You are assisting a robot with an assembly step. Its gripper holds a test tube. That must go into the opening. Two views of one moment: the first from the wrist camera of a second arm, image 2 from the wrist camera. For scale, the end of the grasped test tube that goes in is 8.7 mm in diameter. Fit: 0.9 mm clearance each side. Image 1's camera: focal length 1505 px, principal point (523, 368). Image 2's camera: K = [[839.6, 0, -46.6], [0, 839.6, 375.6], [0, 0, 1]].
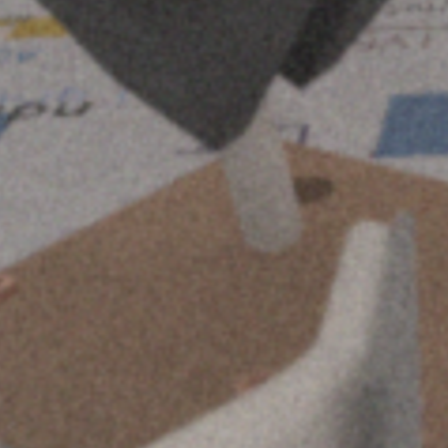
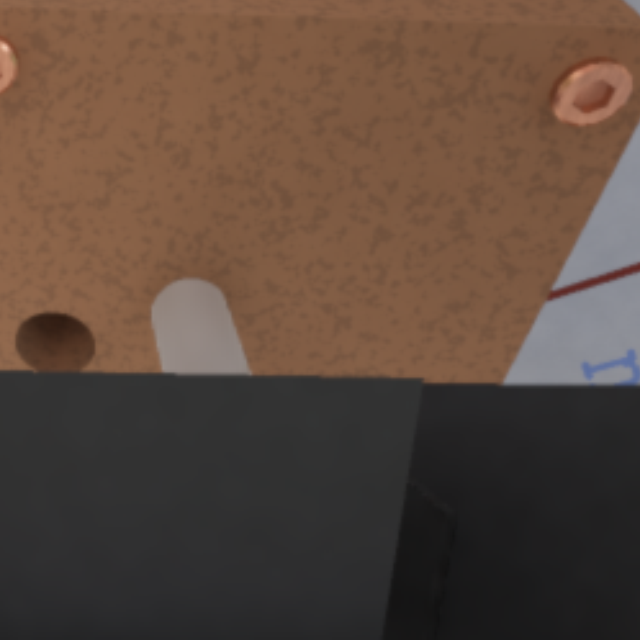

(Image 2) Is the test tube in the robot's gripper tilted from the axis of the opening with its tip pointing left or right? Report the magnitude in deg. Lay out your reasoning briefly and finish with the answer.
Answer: Tip at (187, 306)
10 mm back along its center line: (201, 357)
If it were straight, that would be at (185, 359)
The difference has a component of 15.0 px right
At about 9.41 px/mm, that's 15.0 / 9.41 = 1.6 mm
Its rear end leans asin(1.6 / 10) = 9° that way, so its tip points left
Answer: 9 degrees left

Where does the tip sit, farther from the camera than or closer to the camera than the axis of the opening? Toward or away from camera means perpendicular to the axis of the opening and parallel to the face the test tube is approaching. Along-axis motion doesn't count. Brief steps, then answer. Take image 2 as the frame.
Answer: Image 2: tip at (187, 306), opening at (54, 344)
Image 1: tip at (275, 236), opening at (303, 190)
Let g be the gap along the axis, d the offset away from image 2's camera, and s the offset to the right in image 2
s ≈ 15.4 mm
In image 2 it looks -7.5 mm out along the axis: 0.63 g + 0.77 d - 0.09 s = -7.5
In image 1 it looks -6.2 mm out along the axis: 0.91 g + 0.3 d - 0.28 s = -6.2
Solving: g = 0.7 mm, d = -8.5 mm
Answer: closer
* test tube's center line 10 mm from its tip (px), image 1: (259, 180)
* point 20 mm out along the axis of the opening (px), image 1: (284, 70)
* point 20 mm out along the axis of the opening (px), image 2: (32, 454)
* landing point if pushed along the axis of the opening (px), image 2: (187, 301)
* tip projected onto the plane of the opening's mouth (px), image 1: (276, 242)
